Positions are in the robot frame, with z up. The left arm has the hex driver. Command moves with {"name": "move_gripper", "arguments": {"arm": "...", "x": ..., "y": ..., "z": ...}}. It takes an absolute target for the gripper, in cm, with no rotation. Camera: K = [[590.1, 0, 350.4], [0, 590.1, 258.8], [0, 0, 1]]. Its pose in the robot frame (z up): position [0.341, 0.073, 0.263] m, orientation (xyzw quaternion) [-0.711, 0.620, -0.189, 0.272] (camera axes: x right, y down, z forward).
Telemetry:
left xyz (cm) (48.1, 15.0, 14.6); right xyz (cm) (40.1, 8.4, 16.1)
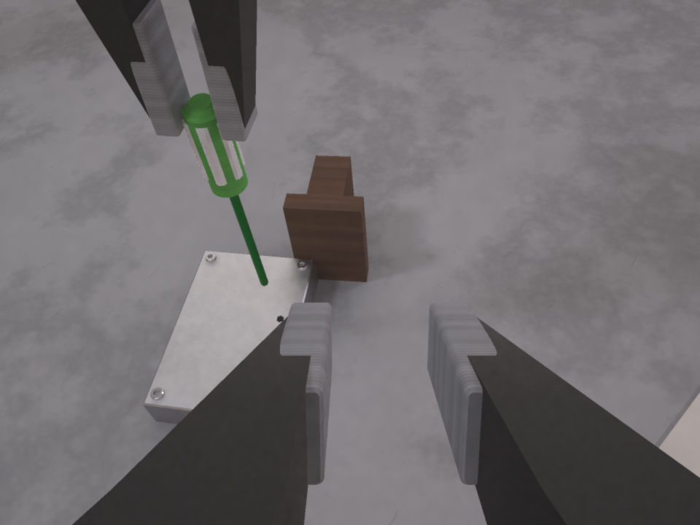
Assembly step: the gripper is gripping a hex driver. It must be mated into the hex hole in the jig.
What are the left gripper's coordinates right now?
(48.1, 15.0, 14.6)
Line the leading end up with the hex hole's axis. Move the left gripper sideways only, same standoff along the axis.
{"name": "move_gripper", "arguments": {"arm": "left", "x": 48.4, "y": 14.9, "z": 14.6}}
